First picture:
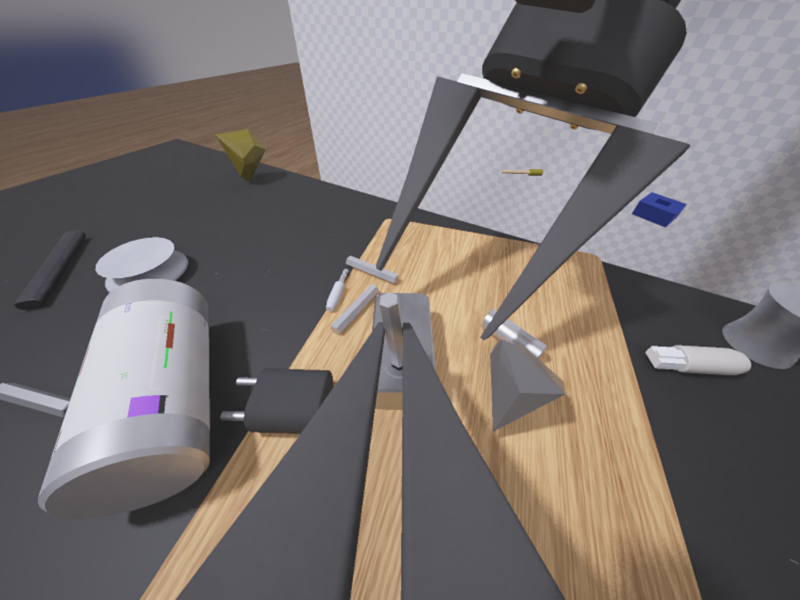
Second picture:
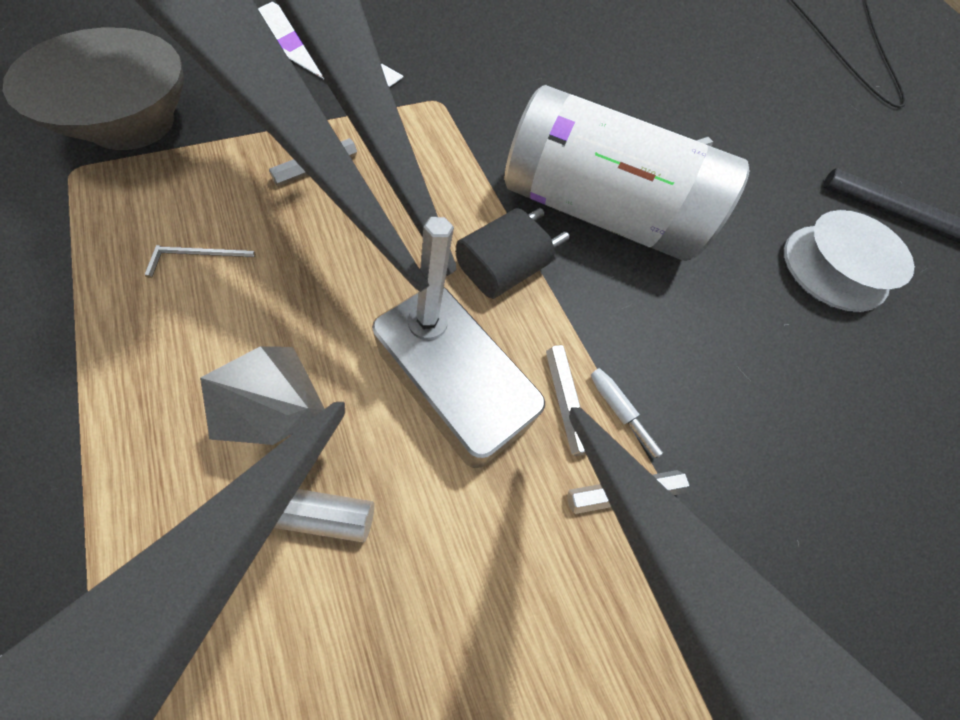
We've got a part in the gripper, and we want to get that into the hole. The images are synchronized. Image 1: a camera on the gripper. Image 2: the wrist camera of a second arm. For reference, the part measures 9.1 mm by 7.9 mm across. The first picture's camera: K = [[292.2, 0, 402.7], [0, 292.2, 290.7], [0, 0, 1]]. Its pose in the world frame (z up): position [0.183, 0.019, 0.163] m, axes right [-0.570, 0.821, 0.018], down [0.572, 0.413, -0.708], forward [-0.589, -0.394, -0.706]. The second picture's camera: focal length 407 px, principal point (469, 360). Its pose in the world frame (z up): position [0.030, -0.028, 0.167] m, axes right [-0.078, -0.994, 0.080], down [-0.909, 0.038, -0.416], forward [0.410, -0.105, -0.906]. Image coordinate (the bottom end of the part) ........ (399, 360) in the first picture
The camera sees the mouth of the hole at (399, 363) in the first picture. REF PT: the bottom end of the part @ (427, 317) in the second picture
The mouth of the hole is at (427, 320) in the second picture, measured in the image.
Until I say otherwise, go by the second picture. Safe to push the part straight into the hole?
No. Swing the part's back end 4.9 deg to the left and 3.3 deg nearer to the camera, pivoting on its tip. Then slide it straight in.
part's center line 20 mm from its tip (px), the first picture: (395, 338)
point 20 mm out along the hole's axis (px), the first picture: (399, 341)
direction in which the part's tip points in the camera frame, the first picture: [0.08, 0.71, 0.70]
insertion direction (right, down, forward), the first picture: [-0.02, 0.71, 0.71]
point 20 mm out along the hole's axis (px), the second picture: (427, 291)
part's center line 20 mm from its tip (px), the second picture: (431, 285)
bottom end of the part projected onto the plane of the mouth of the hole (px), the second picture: (427, 320)
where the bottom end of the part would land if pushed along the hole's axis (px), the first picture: (399, 363)

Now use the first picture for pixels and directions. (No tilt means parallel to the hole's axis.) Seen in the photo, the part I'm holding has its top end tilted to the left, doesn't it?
Yes

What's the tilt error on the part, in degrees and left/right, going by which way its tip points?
5.9° right
